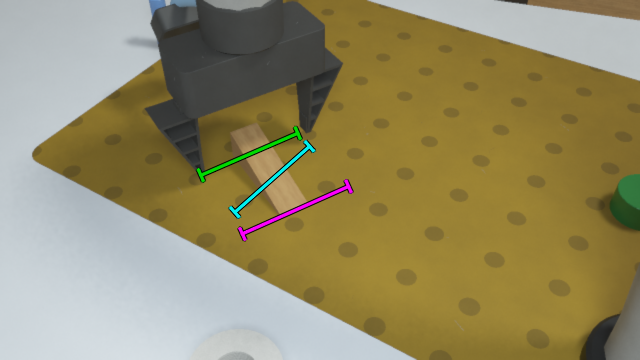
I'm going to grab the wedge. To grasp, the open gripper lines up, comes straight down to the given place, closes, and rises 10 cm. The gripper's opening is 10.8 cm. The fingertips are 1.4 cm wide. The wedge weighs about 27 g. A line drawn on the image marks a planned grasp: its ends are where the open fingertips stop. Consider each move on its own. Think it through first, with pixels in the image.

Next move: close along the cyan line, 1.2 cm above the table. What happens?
Open fingertips: (234, 212) and (309, 146)
Way in: clear.
The fingers overlap it by 0.5 cm from their tips.
They meet a corner or a slope.
That's too steep for friction to hold.
Answer: It slips out of the fingers as they lift.

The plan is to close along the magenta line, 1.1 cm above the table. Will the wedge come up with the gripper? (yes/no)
Open fingertips: (242, 233) and (348, 186)
Way in: clear.
Between the pads: nothing. They close 2.8 cm to the side of it.
Answer: no
